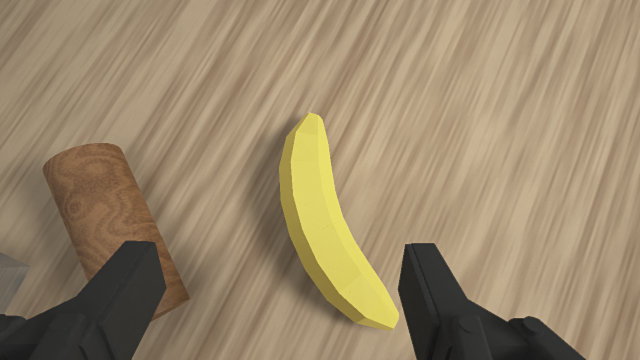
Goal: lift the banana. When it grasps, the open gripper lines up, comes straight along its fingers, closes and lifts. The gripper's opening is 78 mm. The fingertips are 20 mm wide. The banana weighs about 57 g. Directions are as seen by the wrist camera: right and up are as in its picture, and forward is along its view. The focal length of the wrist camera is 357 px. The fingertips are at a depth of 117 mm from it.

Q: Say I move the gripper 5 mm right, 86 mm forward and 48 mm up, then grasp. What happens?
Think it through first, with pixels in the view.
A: Open fingertips: (238, 144) and (375, 145)
Their height above the table: 13 mm
Way in: clear.
The fingers overlap it by 25 mm from their tips.
Width at the pads: 28 mm
Once gripped, the pads press on it about 15° from head-on.
Weight: about 57 g
Center of mass: (324, 222)
The pads can hold that.
Answer: It's held firmly, and lifts cleanly.

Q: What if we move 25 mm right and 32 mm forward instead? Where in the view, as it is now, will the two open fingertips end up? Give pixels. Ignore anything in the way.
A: (256, 246) and (443, 248)

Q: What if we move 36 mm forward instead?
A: (199, 245) and (381, 246)

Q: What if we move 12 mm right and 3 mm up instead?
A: (199, 254) and (437, 256)
